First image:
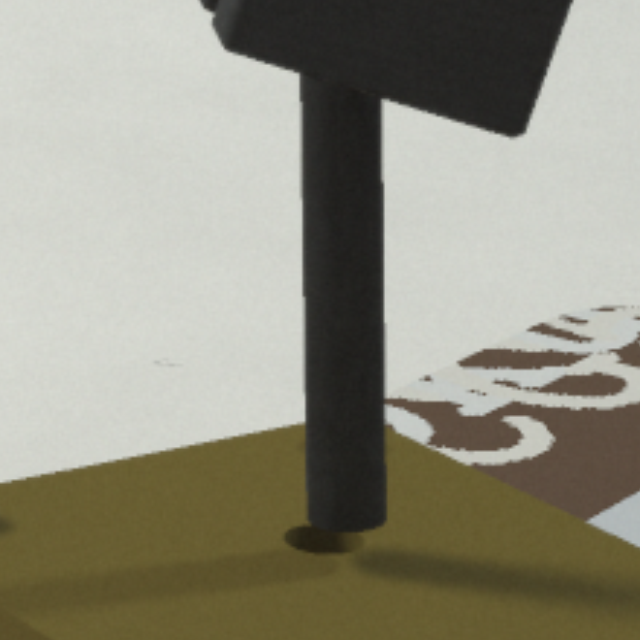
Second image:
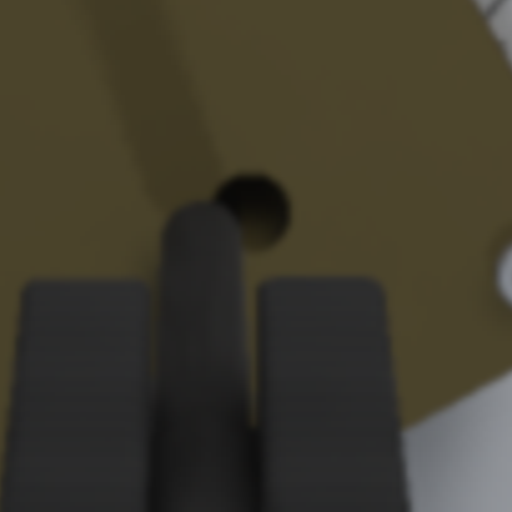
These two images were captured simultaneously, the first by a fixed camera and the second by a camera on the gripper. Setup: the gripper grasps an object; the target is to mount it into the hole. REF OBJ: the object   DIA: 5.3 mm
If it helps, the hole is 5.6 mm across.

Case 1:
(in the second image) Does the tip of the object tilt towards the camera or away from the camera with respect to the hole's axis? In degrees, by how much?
Away, 2.3°
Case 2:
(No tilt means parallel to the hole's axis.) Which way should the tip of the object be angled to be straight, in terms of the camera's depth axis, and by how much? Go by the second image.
Toward the camera, 2.3°
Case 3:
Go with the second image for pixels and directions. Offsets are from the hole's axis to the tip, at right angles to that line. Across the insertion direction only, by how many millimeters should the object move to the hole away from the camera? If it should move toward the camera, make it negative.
-0.8 mm
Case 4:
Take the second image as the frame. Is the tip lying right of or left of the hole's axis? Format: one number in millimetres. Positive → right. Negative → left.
-3.3
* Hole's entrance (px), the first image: (324, 539)
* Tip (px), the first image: (346, 518)
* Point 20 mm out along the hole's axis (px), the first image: (332, 257)
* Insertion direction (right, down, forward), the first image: [0.00, 0.98, 0.18]
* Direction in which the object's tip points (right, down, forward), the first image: [0.04, 0.98, 0.18]
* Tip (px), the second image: (201, 241)
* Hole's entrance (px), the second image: (250, 212)
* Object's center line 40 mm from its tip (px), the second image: (204, 491)
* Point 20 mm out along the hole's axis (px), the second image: (258, 326)
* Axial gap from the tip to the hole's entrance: 2.8 mm
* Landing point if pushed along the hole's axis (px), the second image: (201, 227)
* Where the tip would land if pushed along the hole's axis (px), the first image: (345, 557)
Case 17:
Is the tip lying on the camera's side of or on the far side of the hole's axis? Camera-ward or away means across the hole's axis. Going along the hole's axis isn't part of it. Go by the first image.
Camera's side
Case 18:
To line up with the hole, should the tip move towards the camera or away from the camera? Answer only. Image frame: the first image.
Away
